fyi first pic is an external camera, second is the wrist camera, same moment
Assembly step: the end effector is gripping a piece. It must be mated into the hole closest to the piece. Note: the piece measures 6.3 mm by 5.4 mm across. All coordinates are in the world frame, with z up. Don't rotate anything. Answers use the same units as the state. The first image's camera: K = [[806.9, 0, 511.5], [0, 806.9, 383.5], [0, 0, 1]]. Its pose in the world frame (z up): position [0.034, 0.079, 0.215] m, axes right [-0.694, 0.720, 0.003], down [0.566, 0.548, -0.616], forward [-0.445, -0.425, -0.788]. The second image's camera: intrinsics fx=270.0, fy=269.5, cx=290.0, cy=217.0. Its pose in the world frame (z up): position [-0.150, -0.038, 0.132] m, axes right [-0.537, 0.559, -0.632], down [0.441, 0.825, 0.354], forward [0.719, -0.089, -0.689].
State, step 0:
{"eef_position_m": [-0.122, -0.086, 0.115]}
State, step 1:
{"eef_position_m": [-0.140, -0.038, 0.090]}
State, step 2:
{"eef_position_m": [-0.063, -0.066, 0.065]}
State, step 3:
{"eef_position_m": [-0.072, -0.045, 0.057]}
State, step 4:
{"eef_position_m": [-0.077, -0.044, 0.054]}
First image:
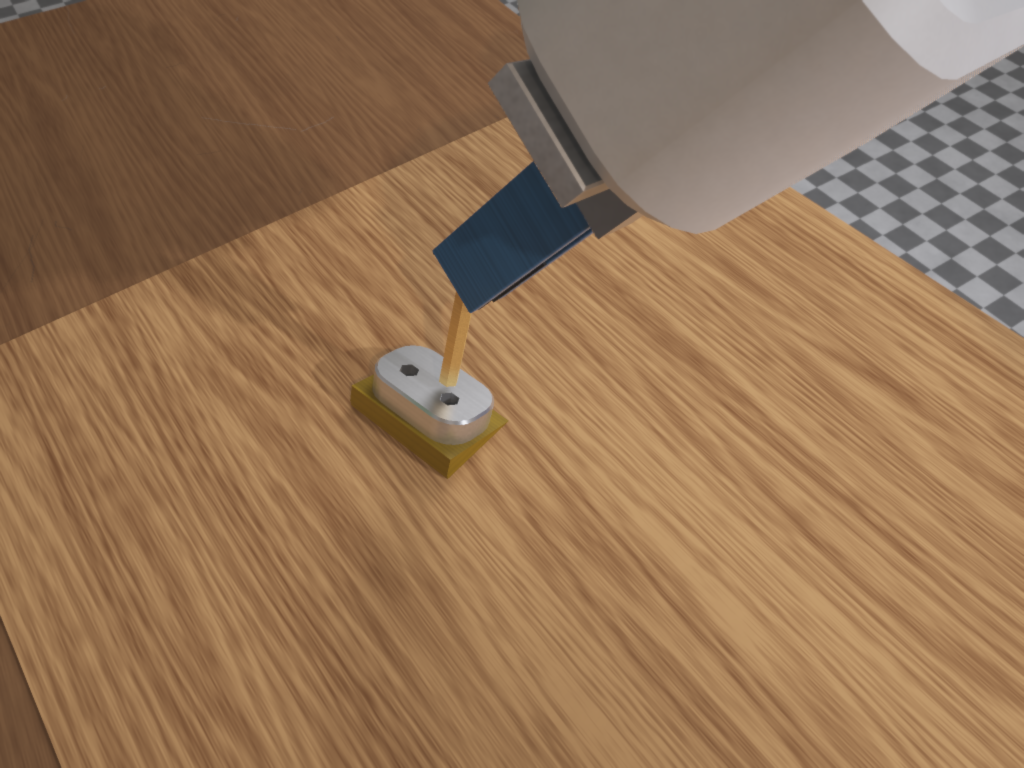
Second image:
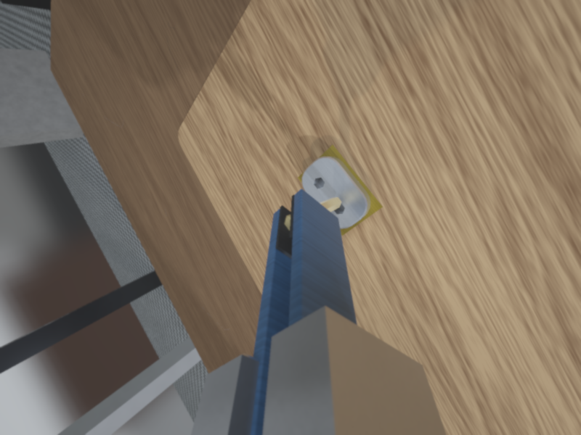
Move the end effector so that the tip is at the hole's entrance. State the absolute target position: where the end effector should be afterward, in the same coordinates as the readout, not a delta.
[-0.074, -0.040, 0.051]
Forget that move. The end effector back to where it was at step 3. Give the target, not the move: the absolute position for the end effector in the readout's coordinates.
[-0.072, -0.045, 0.057]
